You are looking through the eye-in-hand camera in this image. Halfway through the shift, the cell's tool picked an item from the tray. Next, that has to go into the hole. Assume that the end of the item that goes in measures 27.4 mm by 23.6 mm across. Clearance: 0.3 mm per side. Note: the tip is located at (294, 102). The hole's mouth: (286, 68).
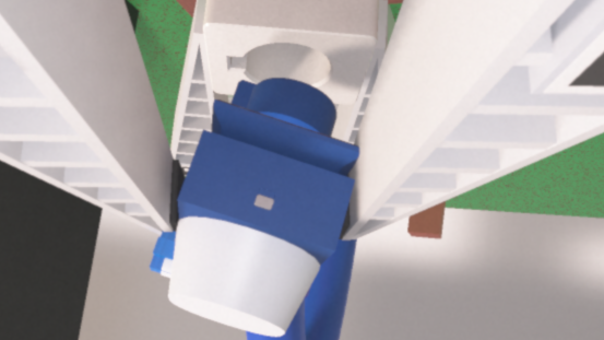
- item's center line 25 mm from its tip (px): (267, 187)
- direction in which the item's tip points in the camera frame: [0.29, -0.92, 0.26]
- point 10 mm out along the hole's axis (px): (283, 101)
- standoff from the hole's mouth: 12.9 mm
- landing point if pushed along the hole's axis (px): (298, 58)
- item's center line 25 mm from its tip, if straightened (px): (287, 192)

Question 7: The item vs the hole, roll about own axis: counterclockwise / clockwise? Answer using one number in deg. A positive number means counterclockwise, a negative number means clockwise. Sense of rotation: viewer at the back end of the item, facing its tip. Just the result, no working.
-6

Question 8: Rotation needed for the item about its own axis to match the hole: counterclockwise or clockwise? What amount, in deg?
6° counterclockwise

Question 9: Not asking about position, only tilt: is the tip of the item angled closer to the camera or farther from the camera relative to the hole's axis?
farther

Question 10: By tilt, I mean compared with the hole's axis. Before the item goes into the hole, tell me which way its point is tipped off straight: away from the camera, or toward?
Away

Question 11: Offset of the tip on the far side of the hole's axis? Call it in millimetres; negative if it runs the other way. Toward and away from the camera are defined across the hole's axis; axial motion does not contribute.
-5.6

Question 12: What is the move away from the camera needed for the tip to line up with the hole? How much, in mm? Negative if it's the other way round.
+5.6
